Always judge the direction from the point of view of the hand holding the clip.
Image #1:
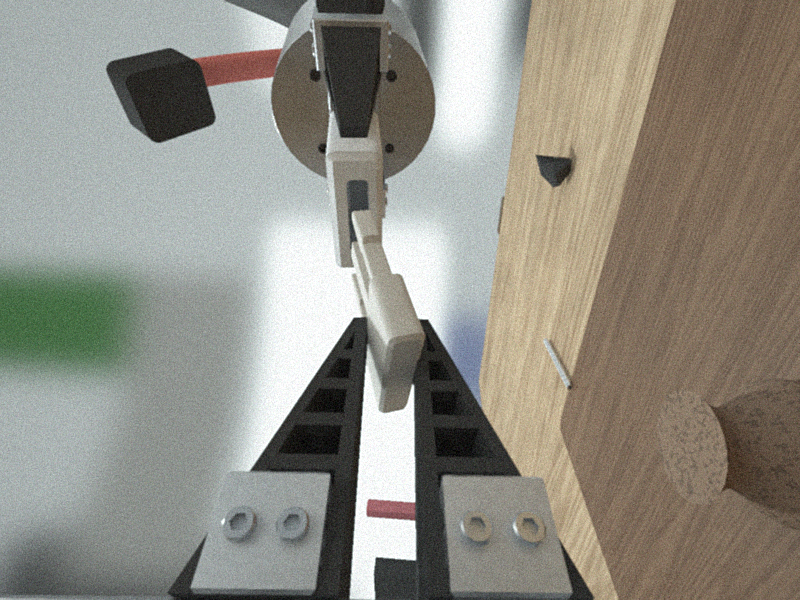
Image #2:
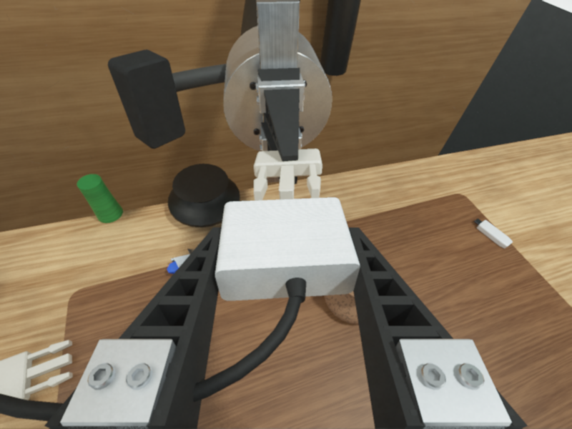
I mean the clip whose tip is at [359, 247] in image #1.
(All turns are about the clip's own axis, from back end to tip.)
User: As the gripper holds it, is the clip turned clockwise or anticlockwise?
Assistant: Clockwise
